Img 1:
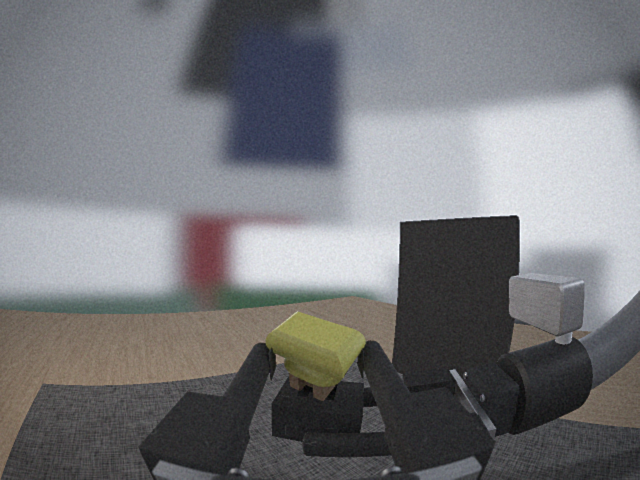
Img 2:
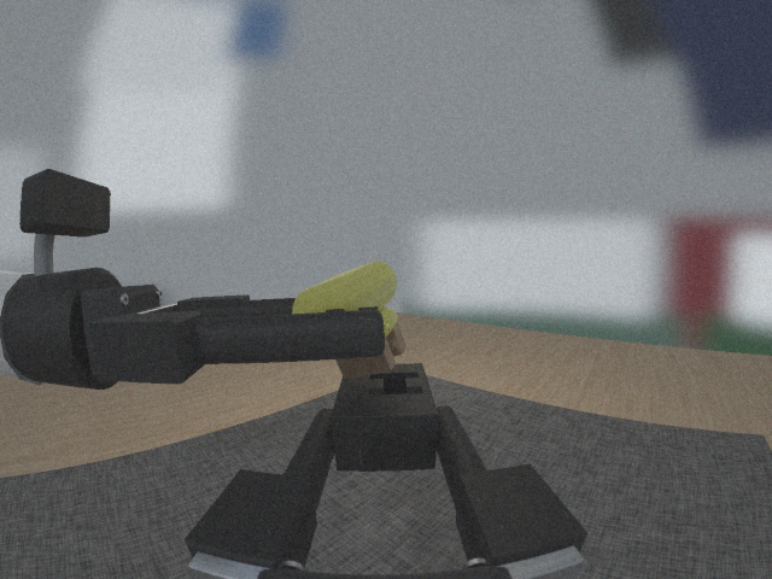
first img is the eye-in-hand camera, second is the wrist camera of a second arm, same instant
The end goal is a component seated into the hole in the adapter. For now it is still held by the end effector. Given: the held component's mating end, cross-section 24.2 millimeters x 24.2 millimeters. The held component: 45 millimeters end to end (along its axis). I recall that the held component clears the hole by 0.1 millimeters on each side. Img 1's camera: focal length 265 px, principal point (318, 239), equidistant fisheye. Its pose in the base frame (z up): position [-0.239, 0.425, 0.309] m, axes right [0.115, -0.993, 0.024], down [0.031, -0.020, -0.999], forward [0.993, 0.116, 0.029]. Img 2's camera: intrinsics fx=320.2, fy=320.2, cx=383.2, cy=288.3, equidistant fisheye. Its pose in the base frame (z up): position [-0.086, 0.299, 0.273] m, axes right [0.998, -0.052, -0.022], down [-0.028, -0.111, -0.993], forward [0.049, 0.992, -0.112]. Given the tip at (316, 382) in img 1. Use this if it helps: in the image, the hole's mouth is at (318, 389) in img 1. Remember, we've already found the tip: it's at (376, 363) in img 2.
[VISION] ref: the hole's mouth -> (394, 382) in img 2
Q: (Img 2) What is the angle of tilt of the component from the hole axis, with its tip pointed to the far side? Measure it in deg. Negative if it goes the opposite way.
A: -1

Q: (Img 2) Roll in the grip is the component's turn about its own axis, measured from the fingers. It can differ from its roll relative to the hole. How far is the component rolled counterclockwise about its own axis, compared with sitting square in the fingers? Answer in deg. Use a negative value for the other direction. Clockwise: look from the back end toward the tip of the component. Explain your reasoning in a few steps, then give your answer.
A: Across its tip, its midline runs from (356, 367) to (398, 359)
Square in the fingers, that would run from (354, 373) to (399, 354)
So it's rolled about 32° clockwise
Answer: -32

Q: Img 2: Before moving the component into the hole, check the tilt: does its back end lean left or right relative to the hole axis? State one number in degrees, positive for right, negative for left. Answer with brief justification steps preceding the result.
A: Tip at (376, 363)
30 mm back along its center line: (353, 305)
If it were straight, that would be at (374, 301)
The difference has a component of 21.8 px left
At about 2.22 px/mm, that's 21.8 / 2.22 = 9.8 mm
Its back end leans asin(9.8 / 30) = 19° that way, so its tip points right
Answer: -19

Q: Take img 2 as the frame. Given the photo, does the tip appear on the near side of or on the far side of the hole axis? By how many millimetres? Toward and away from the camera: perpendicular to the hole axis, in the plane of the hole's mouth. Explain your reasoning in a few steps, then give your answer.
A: Img 2: tip at (376, 363), hole at (394, 382)
Img 1: tip at (316, 382), hole at (318, 389)
Let g be the gap along the axis, d the offset away from img 2's camera, and s the offset to the right in img 2
s ≈ -8.3 mm
In img 2 it looks 9.1 mm out along the axis: 0.91 g + 0.42 d + 0.01 s = 9.1
In img 1 it looks -1.4 mm across the axis (right is positive): -0.99 d + 0.13 s = -1.4
Solving: g = 9.9 mm, d = 0.3 mm
Answer: 0.3 mm to the far side

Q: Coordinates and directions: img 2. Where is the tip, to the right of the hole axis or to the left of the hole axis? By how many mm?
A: 8.3 mm left

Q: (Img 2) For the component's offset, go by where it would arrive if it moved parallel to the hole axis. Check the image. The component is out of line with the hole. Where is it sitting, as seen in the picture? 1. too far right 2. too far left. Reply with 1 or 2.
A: 2

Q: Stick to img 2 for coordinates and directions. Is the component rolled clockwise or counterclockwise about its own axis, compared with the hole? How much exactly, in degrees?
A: 21 degrees clockwise

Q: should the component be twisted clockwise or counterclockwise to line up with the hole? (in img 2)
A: counterclockwise
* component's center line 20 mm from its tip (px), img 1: (315, 361)
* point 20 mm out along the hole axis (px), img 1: (319, 364)
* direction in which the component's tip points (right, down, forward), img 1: [0.02, 0.95, 0.30]
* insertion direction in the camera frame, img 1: [-0.05, 1.00, -0.02]
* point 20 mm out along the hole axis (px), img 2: (394, 343)
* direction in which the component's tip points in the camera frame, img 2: [0.35, 0.93, 0.12]
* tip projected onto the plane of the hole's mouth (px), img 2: (377, 383)
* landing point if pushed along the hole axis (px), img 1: (315, 395)
